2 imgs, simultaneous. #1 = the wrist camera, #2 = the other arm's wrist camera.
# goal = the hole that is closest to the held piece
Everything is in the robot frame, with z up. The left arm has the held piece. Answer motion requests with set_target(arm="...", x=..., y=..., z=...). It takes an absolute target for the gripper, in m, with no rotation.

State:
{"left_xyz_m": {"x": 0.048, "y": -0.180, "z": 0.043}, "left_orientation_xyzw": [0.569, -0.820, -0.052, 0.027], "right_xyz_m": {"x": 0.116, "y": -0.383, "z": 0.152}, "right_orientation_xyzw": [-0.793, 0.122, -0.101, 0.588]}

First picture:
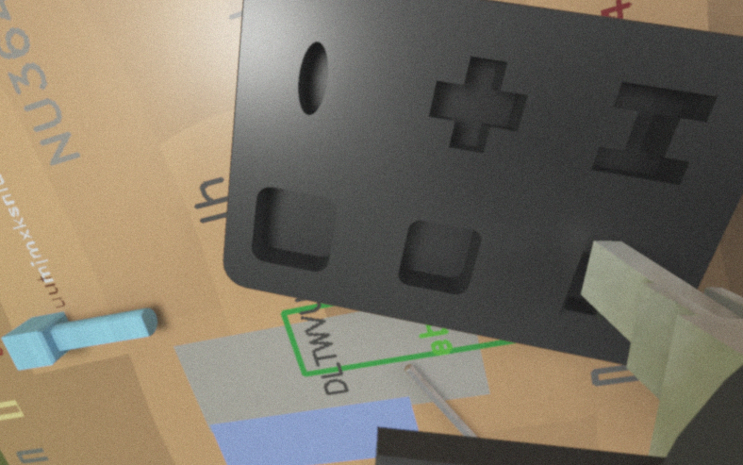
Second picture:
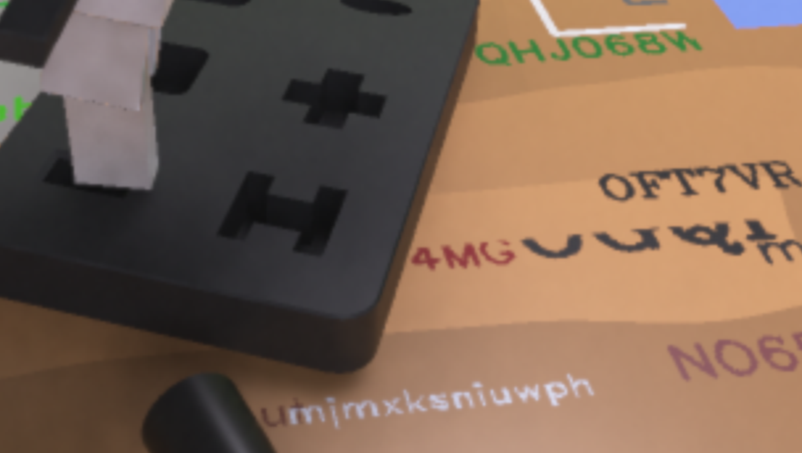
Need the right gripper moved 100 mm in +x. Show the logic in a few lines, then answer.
Now at {"x": 0.116, "y": -0.383, "z": 0.152}
Move by {"x": 0.100, "y": 0.000, "z": 0.000}
x: 0.116 + 0.100 = 0.216
y: -0.383 + 0.000 = -0.383
z: 0.152 + 0.000 = 0.152
So: set_target(arm="right", x=0.216, y=-0.383, z=0.152)
